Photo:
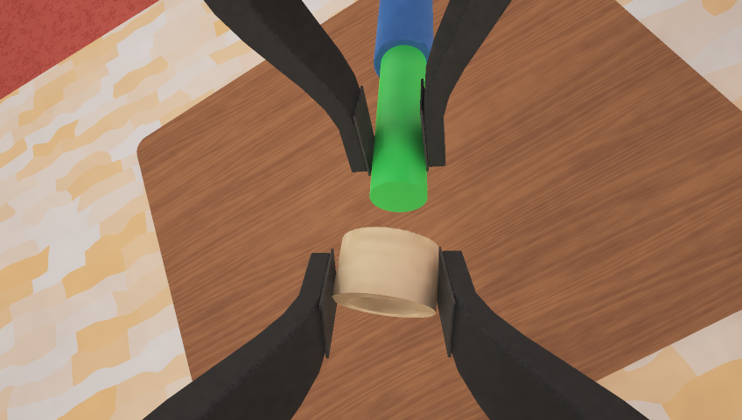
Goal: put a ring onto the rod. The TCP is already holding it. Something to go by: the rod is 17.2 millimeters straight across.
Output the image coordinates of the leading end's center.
[390, 246]

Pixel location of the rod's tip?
[398, 197]

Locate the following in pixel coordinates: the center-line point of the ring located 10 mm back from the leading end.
[386, 281]

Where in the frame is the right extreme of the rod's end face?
[427, 198]

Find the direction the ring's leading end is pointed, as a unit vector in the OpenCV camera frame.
[0.15, -0.90, 0.42]

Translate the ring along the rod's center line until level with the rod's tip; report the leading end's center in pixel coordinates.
[393, 194]

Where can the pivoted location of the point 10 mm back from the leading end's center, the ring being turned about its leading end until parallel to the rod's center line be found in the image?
[389, 281]

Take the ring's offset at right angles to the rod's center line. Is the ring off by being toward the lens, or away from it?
Toward the lens, 1.7 mm.

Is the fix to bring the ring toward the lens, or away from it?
Away from the lens, 1.7 mm.

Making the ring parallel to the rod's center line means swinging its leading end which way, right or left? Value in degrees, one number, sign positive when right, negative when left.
-5

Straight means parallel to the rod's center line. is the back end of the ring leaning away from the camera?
yes
